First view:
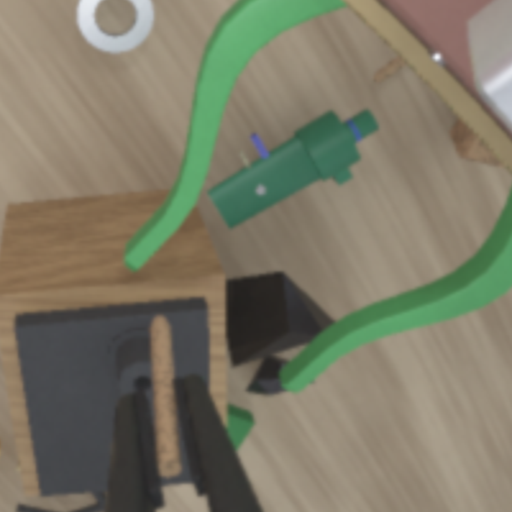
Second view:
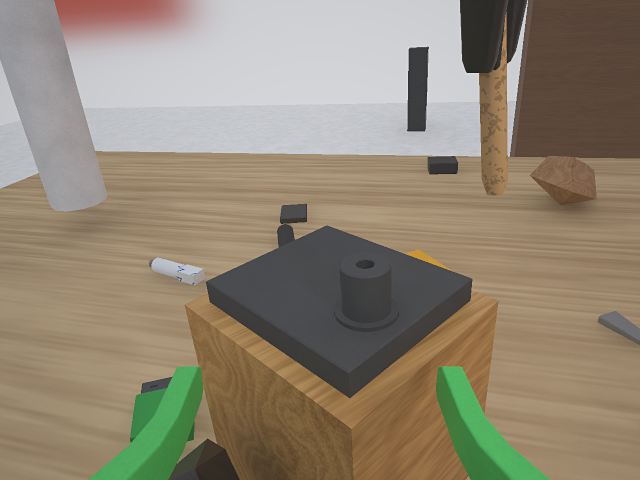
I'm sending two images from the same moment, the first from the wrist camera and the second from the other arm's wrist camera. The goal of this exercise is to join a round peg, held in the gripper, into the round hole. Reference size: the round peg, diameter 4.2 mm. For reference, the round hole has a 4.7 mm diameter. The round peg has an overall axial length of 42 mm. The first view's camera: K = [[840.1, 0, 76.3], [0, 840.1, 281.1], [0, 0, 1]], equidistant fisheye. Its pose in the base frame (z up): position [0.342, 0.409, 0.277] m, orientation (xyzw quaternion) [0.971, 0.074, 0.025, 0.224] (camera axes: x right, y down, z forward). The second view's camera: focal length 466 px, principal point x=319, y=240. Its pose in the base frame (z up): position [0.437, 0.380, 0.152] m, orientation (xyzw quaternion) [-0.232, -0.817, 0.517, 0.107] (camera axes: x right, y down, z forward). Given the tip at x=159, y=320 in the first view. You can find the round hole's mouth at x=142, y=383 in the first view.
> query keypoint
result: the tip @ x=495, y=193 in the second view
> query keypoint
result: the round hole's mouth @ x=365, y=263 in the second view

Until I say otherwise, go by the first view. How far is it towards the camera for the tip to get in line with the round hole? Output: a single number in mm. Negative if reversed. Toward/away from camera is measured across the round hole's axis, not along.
-32.9
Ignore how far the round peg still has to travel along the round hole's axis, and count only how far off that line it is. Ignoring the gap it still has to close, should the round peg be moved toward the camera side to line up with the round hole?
No
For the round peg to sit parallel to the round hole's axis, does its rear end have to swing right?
Yes
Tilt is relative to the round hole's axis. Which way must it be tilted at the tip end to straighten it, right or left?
left
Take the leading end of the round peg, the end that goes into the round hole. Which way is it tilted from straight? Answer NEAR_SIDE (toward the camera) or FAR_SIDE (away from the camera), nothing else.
NEAR_SIDE
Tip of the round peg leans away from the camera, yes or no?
No
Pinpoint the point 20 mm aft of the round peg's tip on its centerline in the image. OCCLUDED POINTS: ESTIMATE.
x=164, y=384
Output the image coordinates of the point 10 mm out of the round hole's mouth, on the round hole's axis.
x=146, y=405
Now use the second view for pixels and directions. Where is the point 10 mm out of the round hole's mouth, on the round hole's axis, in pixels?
x=364, y=227
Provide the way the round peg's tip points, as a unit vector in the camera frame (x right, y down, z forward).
[0.13, 0.95, 0.29]
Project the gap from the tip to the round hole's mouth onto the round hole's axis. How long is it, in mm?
27.2 mm
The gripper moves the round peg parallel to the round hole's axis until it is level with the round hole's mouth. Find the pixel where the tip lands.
x=481, y=322
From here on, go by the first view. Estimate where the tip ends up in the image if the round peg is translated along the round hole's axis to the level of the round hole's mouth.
x=148, y=266
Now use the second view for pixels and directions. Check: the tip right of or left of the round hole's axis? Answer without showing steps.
Right
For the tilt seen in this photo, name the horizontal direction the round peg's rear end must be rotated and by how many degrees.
Right, 5°
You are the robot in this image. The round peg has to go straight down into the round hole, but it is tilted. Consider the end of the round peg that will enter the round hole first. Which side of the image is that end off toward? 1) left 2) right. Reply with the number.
2
